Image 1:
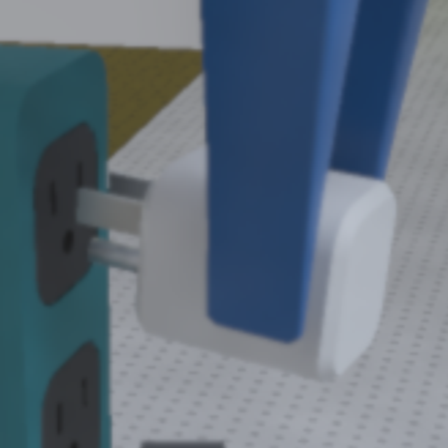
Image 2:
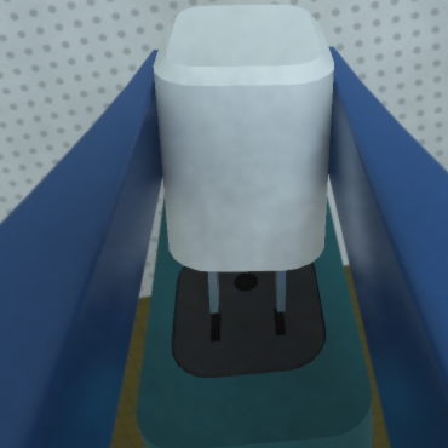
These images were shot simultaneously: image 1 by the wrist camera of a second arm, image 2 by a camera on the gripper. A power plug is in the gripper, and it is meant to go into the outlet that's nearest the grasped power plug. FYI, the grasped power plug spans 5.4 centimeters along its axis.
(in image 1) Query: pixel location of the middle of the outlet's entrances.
[67, 213]
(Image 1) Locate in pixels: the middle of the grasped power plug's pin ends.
[92, 220]
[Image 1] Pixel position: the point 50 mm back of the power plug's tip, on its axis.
[346, 280]
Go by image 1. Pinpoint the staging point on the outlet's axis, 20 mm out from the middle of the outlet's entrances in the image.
[165, 225]
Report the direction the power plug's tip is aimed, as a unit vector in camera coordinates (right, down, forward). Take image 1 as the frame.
[-0.82, -0.24, 0.52]
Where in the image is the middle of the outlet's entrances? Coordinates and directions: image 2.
[246, 303]
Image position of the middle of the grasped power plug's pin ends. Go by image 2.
[247, 282]
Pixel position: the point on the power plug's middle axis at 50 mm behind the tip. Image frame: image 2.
[243, 51]
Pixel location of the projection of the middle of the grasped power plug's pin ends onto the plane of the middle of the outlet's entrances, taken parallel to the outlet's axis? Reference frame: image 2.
[249, 301]
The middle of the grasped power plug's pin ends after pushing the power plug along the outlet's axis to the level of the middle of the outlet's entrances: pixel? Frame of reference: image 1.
[66, 217]
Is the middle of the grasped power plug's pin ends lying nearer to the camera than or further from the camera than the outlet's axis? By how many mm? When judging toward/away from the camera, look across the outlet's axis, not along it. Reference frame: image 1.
0 mm
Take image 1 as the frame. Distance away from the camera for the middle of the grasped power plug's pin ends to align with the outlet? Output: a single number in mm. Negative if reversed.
0
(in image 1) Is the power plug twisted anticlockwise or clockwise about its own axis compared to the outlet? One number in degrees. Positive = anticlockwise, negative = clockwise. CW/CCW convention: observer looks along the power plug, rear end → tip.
-1
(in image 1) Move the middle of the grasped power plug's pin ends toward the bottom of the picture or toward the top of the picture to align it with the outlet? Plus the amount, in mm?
Up, 1 mm
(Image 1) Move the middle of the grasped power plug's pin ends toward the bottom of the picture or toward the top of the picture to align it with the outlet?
Up
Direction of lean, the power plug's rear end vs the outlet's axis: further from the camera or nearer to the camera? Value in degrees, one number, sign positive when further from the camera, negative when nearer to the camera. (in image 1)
-4
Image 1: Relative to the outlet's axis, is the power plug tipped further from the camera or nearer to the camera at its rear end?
Nearer
